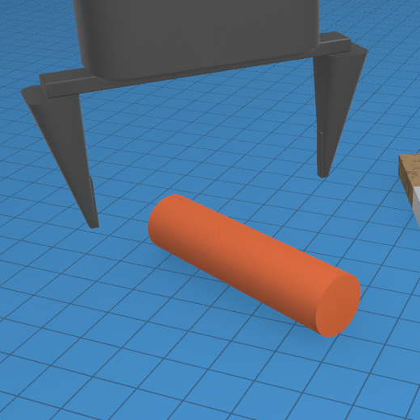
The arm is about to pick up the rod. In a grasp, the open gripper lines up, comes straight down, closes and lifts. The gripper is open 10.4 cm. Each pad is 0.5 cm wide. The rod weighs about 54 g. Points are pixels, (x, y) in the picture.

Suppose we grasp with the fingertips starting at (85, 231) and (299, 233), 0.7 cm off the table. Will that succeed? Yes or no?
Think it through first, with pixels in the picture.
Way in: clear.
The fingers overlap it by 2.0 cm from their tips.
They meet a corner or a slope.
That's too steep for friction to hold.
Answer: No
